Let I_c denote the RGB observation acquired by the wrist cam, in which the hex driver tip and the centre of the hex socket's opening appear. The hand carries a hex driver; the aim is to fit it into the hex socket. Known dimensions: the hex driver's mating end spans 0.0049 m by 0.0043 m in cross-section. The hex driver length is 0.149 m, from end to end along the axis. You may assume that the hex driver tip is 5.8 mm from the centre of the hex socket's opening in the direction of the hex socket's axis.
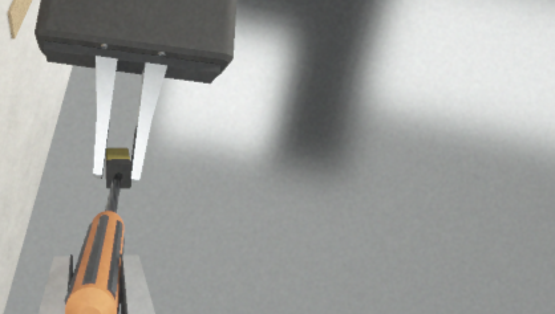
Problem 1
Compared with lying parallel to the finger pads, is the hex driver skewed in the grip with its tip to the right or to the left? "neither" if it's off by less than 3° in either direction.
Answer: right
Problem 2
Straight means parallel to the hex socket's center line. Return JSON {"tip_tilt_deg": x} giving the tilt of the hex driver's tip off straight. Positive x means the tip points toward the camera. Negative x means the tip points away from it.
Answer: {"tip_tilt_deg": -13.7}
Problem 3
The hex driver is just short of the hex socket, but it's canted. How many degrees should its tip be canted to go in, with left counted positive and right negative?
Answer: +3.6°
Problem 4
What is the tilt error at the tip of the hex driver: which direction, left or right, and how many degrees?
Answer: Right, 3.6°
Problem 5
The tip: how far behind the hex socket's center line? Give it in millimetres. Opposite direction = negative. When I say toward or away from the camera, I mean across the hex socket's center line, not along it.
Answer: -0.9
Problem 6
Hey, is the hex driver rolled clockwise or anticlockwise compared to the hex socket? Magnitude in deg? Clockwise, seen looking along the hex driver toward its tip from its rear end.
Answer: Hard to tell from this view: probably between 17.0° clockwise and 21.0° anticlockwise. A closer look or another angle would help.
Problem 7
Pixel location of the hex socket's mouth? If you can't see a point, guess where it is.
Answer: (118, 176)
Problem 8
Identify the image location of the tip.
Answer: (117, 179)
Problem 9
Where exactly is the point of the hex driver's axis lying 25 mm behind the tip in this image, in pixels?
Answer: (114, 190)
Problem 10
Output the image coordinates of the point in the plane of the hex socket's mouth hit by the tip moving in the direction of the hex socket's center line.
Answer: (116, 175)
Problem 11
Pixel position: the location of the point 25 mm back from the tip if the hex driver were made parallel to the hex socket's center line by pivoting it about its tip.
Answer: (119, 202)
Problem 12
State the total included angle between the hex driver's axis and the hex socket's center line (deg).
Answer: 14.2°
